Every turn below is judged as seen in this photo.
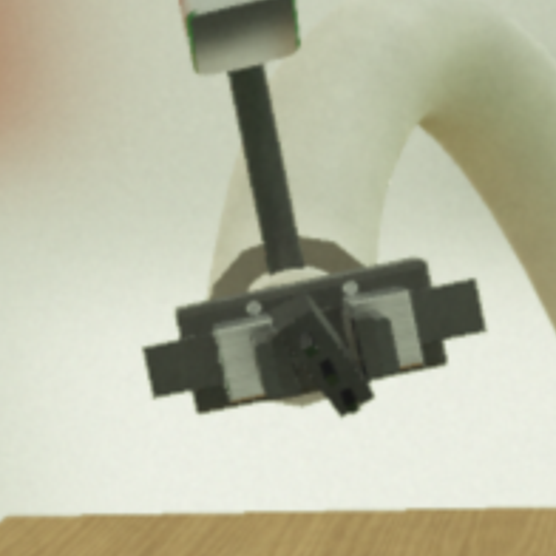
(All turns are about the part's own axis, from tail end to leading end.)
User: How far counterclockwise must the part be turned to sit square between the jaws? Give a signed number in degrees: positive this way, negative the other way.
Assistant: -23
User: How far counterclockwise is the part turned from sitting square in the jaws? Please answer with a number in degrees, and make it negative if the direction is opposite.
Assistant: 23
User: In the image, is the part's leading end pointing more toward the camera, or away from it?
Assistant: Toward
